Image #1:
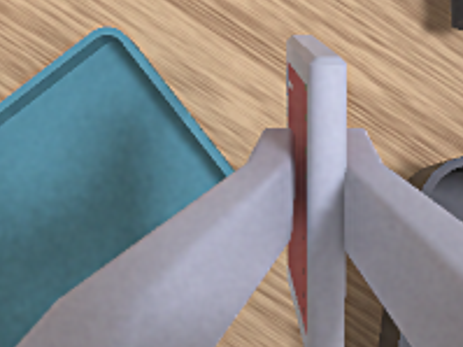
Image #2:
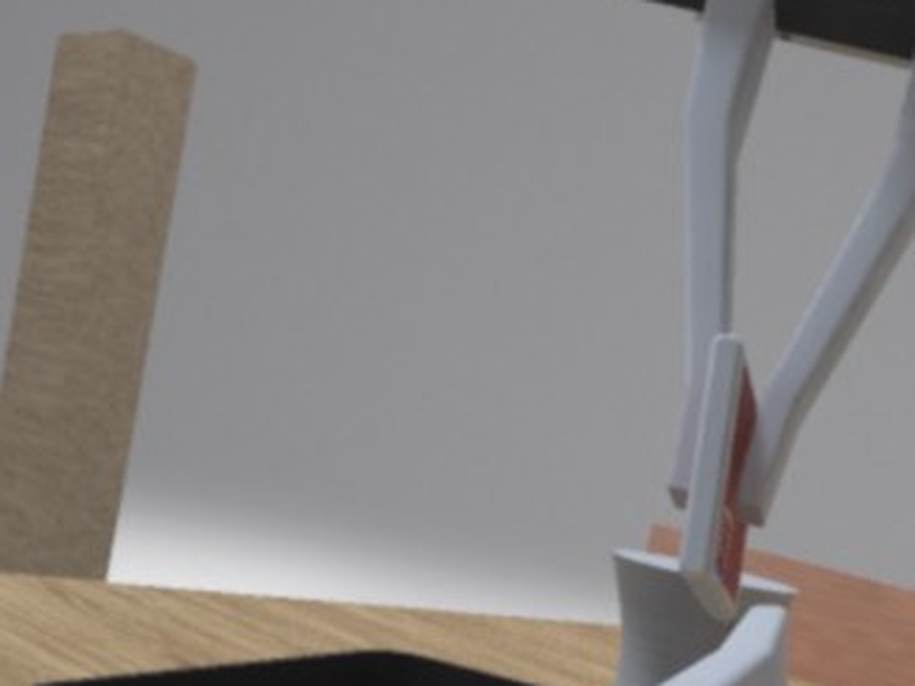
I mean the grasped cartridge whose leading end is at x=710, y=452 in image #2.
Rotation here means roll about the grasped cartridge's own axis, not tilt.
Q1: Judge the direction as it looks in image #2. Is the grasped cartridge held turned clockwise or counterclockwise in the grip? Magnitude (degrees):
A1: counterclockwise, 6°
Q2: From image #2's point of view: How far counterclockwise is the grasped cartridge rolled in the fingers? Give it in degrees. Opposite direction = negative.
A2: +6
